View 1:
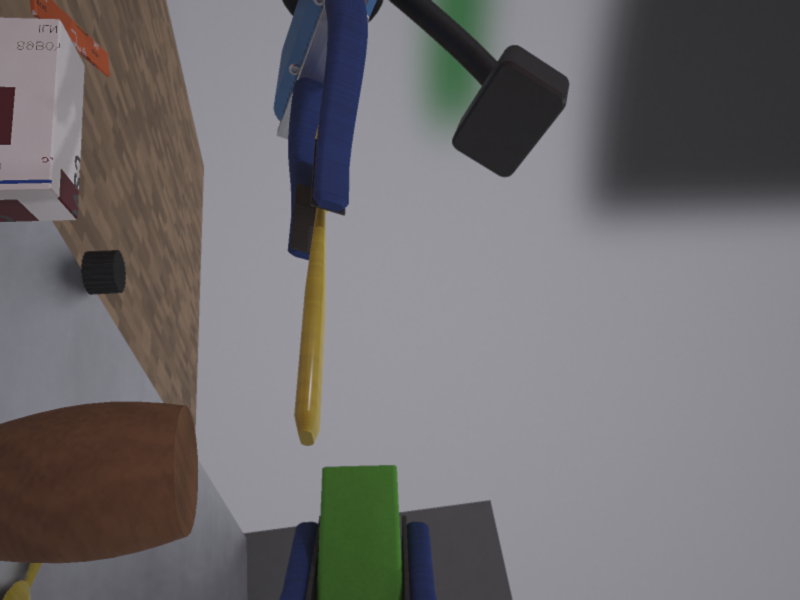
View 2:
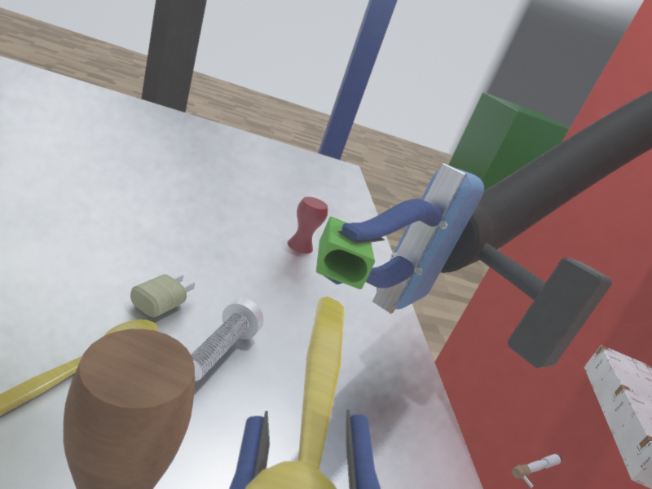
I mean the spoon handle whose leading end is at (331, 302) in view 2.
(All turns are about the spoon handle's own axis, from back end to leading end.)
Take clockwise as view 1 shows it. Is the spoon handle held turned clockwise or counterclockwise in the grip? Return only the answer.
counterclockwise
